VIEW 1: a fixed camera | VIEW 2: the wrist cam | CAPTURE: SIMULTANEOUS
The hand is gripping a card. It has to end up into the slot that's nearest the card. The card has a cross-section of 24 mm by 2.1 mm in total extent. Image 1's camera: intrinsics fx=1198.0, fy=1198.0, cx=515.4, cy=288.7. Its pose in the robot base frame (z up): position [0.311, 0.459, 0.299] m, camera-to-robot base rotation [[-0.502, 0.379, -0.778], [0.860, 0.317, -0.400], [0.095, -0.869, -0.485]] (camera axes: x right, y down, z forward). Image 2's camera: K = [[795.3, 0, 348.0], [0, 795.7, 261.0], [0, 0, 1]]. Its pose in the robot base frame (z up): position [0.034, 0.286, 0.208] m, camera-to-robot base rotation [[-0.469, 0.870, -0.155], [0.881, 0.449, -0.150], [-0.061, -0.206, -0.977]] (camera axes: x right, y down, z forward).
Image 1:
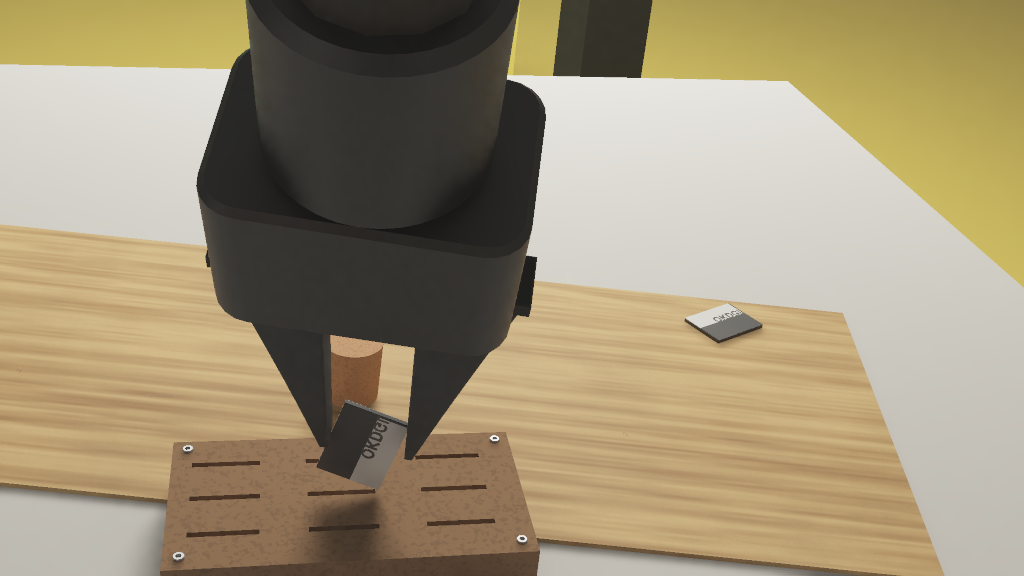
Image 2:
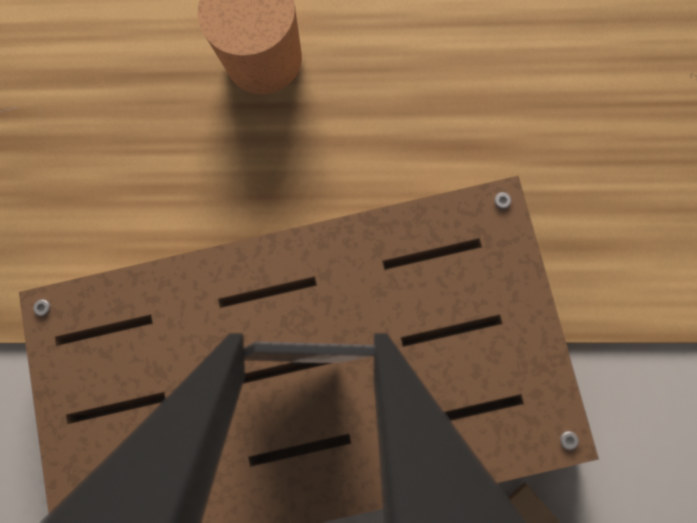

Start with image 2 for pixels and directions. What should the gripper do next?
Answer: Tilt the card's back end 18° left and 2° up in the image, pivoting on its leading end. Roll it 13° counterclockwise, as seen from its back end. Move the card 1.8 mm left and 2.4 mm down in the image. Then push it straight in.
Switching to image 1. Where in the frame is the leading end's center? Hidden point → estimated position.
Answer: [347, 477]
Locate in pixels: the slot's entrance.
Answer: [341, 492]
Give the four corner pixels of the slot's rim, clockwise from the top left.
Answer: [307, 491], [375, 489], [375, 493], [307, 496]
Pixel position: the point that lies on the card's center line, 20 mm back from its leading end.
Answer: [366, 437]
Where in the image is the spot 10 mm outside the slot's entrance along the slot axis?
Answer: [342, 470]
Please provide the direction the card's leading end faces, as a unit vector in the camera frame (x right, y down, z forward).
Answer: [-0.39, 0.78, 0.49]
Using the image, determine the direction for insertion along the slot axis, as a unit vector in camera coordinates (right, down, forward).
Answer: [-0.09, 0.87, 0.48]
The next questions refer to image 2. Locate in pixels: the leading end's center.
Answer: [287, 357]
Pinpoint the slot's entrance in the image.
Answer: [283, 369]
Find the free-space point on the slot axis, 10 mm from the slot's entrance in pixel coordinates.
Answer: [276, 366]
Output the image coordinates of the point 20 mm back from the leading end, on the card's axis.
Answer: [304, 352]
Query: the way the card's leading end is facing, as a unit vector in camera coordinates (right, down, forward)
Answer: [-0.25, 0.17, 0.95]
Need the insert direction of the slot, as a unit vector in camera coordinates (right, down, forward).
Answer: [0.06, 0.21, 0.98]
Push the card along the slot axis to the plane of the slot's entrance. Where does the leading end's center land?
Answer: [290, 359]
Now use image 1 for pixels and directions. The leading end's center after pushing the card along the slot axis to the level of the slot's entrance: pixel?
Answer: [347, 488]
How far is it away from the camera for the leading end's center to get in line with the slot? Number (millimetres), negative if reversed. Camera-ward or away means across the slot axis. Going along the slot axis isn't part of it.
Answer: -2.1
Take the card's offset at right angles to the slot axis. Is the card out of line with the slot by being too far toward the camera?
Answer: No
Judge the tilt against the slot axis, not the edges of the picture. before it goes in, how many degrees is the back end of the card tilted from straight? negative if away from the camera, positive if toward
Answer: +5°
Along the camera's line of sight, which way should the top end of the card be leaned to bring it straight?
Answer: Away from the camera
